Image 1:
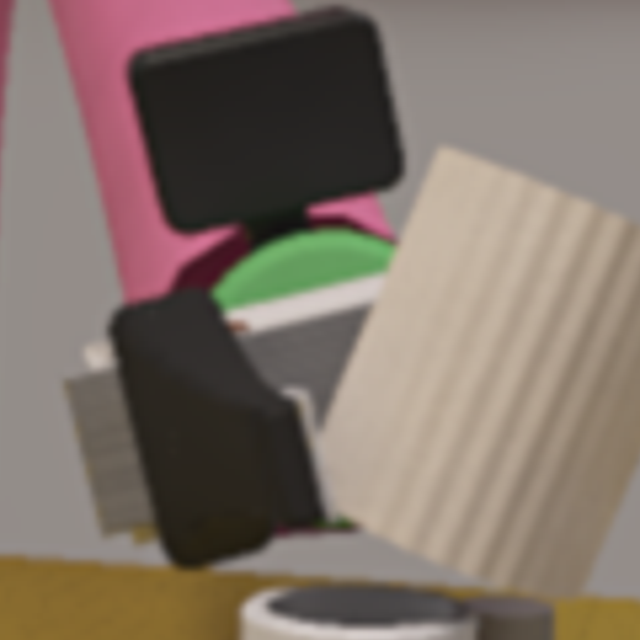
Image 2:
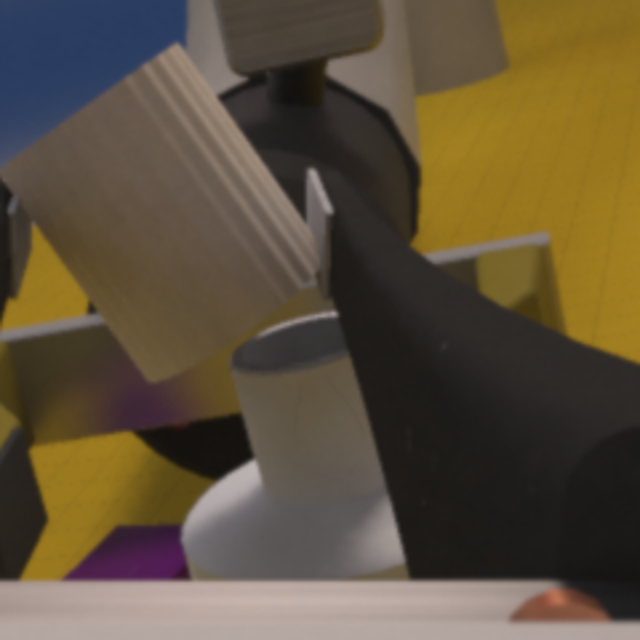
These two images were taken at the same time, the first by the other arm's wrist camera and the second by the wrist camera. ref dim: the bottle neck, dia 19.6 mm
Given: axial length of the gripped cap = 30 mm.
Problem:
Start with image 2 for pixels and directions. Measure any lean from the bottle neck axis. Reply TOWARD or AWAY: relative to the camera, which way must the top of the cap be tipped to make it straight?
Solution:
TOWARD

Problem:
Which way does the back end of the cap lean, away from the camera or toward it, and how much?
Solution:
Away from the camera, 6 degrees.

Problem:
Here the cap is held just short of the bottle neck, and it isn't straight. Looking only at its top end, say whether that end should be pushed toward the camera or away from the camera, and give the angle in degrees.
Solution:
Toward the camera, 6°

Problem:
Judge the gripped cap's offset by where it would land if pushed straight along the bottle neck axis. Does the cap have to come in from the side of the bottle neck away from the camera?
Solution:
No

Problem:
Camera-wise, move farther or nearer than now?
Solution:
Farther

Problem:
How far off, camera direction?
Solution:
2.7 mm too close to the camera.

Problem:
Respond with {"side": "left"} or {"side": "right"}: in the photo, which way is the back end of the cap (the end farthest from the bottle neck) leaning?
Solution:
{"side": "left"}

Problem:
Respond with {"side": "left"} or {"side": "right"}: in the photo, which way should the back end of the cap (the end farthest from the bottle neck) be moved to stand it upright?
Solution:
{"side": "right"}

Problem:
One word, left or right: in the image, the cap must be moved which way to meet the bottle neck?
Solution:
right

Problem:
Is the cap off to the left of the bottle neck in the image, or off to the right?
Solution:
It's off to the left.
